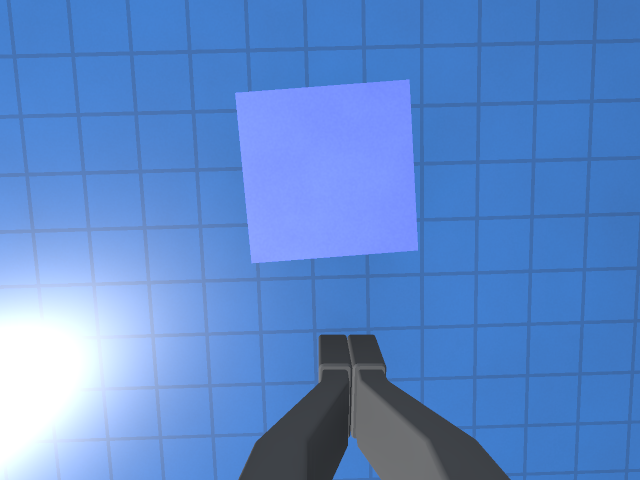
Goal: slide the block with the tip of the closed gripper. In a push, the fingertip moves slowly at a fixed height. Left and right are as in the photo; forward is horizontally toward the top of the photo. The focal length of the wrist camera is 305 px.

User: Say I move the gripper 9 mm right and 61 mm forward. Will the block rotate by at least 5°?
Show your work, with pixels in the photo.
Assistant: The push goes from [346, 367] to [373, 187].
In the photo, it goes mostly up.
The center of mass is at [327, 178].
The push's line passes right of the center of mass.
Pushing up, right of the center of mass, turns it counterclockwise.
Answer: Yes.

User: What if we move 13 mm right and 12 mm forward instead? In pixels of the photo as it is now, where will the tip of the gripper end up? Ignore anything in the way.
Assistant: [383, 332]

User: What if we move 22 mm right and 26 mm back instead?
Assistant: [409, 439]
